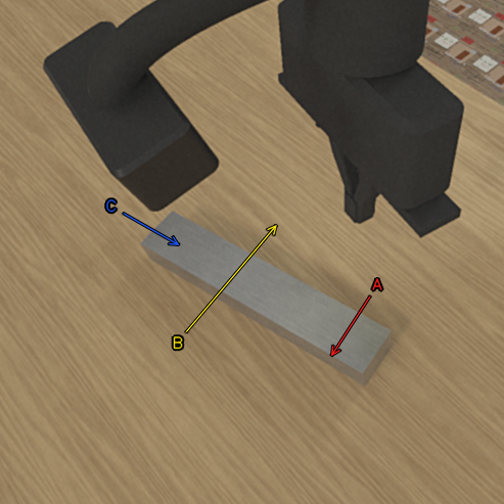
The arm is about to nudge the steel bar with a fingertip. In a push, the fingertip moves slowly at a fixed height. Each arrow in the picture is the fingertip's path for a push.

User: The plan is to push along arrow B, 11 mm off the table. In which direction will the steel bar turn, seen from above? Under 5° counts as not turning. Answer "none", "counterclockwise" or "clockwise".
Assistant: clockwise
